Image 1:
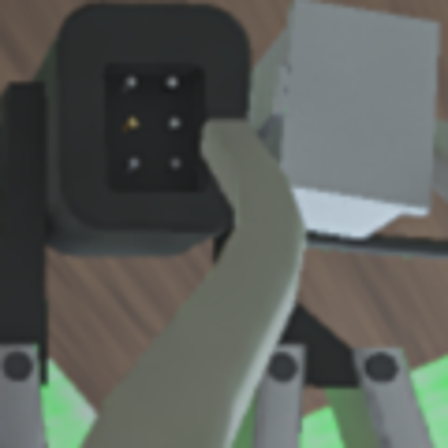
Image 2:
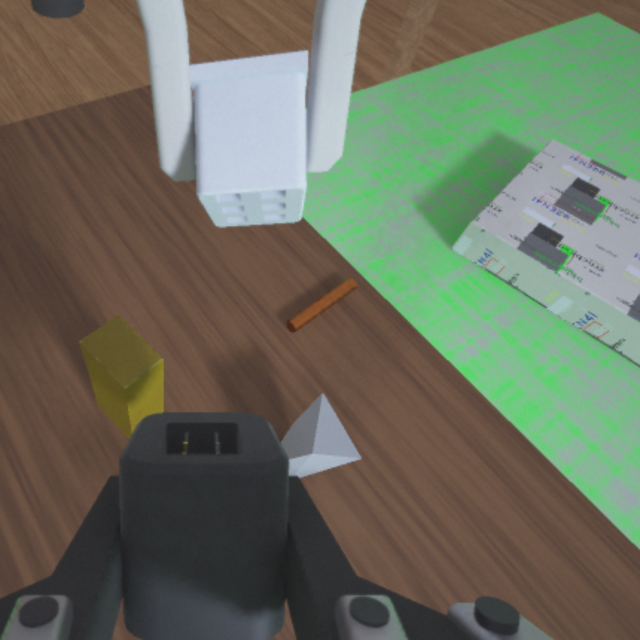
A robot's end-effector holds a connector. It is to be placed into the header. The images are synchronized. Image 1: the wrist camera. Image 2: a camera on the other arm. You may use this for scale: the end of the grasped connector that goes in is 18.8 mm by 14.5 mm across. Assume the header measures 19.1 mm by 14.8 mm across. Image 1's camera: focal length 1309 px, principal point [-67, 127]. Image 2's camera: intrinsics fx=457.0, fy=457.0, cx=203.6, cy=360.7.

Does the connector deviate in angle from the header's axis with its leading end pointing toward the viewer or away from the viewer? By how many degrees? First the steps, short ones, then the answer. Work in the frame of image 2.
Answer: Leading end at [254, 210]
10 mm back along its center line: [252, 142]
If it were straight, that would be at [255, 139]
The difference has a component of 2.0 px away from the viewer
At about 2.28 px/mm, that's 2.0 / 2.28 = 0.9 mm
Its back end leans asin(0.9 / 10) = 5° that way, so its leading end points toward the viewer
=> toward, 5 deg
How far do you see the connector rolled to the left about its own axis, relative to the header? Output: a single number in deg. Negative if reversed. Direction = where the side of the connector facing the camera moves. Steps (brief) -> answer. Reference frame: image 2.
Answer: Across its leading end, its midline runs from [206, 213] to [303, 206]
Matched to the header, that would run from [205, 211] to [302, 209]
So it's rolled about 10° to the left
=> 10
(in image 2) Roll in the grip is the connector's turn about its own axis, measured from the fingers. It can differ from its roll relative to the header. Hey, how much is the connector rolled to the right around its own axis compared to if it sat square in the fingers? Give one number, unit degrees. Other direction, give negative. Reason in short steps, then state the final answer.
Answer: Across its leading end, its midline runs from [206, 213] to [303, 206]
Square in the fingers, that would run from [205, 211] to [302, 209]
So it's rolled about 9° to the left
=> -9
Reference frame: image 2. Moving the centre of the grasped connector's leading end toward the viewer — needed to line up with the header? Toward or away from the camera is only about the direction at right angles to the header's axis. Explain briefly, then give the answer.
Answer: Image 2: leading end at [254, 210], header at [201, 436]
Image 1: leading end at [309, 148], header at [156, 127]
Let g be the gap along the axis, d the offset away from image 2's camera, and s the offset to the right in image 2
s ≈ 8.5 mm
In image 2 it looks 33.5 mm out along the axis: 0.95 g + 0.3 d - 0.02 s = 33.5
In image 1 it looks 13.6 mm across the axis (down is positive): -0.69 d + 0.72 s = 13.6
Solving: g = 38.9 mm, d = -10.8 mm
=> no
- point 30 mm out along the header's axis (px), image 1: [213, 72]
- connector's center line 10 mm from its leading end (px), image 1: [339, 121]
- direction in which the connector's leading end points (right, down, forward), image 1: [-0.04, 0.31, 0.95]
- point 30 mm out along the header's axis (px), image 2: [201, 273]
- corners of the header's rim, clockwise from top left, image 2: [166, 422], [237, 422], [245, 454], [156, 454]
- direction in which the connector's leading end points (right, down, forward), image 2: [0.02, 1.00, 0.06]
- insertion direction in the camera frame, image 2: [0.00, 0.99, 0.14]
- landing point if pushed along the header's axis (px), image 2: [250, 457]
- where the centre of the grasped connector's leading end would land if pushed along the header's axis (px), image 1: [215, 204]
